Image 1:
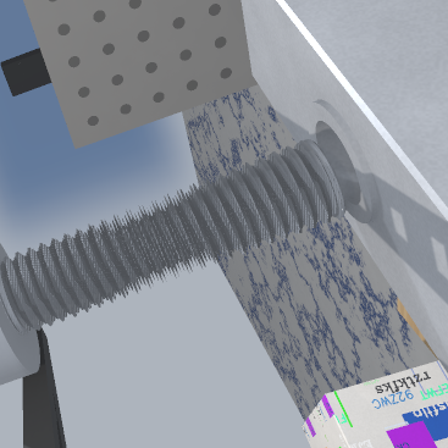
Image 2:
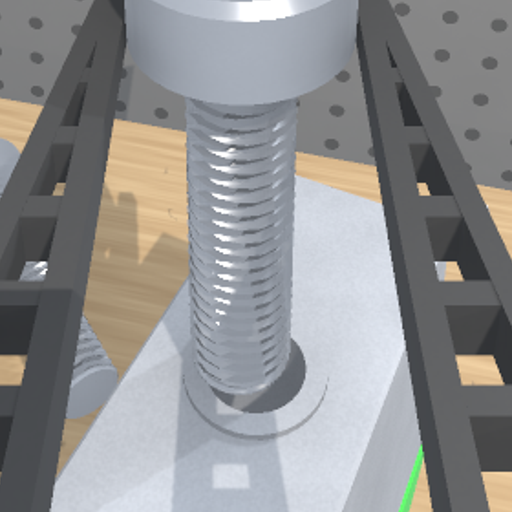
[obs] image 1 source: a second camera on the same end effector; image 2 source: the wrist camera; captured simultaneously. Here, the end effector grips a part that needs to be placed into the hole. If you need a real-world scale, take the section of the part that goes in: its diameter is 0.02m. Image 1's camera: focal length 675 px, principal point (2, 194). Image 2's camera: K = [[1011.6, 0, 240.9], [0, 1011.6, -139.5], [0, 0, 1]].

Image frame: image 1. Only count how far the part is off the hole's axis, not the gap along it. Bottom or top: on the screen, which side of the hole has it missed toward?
bottom
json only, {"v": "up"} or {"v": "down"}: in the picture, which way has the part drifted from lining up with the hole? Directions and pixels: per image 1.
{"v": "down"}
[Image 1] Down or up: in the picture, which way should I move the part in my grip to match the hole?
up
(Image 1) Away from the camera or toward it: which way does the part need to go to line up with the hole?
toward
